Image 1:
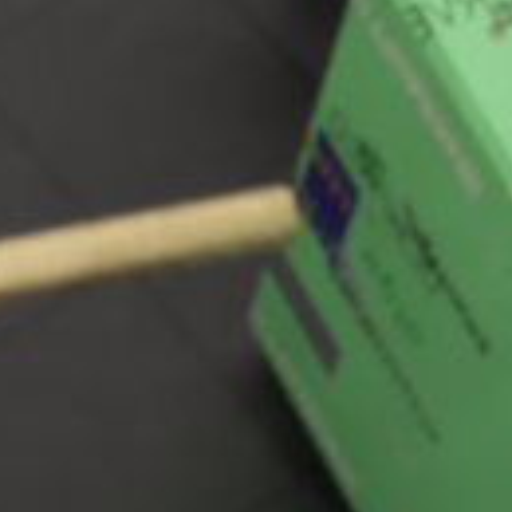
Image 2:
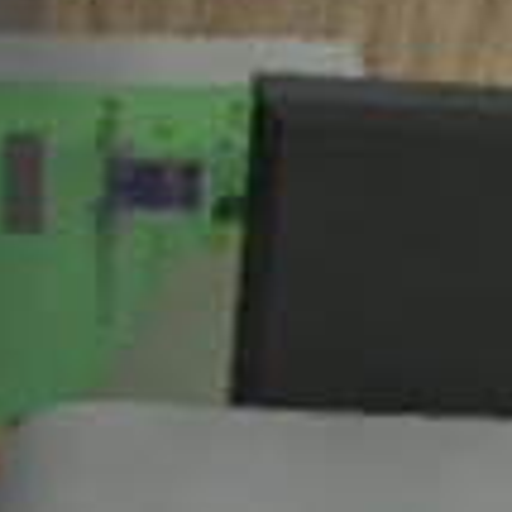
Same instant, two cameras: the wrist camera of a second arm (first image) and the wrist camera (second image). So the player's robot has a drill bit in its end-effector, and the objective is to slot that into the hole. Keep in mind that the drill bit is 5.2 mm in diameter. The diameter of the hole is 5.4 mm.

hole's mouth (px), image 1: [371, 169]
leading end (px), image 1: [292, 213]
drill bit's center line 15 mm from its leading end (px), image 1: [117, 248]
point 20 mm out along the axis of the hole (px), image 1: [154, 252]
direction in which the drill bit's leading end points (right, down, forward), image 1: [0.97, -0.19, 0.14]
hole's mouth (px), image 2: [230, 211]
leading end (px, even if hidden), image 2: [223, 239]
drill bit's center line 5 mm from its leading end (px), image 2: [224, 249]
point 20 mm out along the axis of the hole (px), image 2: [235, 278]
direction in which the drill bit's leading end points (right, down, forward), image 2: [0.09, -0.16, 0.98]
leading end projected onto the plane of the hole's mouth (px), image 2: [222, 216]
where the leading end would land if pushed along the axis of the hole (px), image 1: [372, 183]
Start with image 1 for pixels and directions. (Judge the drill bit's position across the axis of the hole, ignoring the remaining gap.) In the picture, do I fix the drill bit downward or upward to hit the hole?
Fix it upward in the picture.
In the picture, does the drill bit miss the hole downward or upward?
It misses downward in the picture.
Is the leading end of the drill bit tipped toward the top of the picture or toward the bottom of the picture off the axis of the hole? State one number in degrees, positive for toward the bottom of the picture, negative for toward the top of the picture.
10
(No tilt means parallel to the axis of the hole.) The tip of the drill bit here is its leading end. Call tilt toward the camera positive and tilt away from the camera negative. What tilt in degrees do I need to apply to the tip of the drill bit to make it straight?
-4°
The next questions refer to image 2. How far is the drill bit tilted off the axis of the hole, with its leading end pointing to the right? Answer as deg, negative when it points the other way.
-1
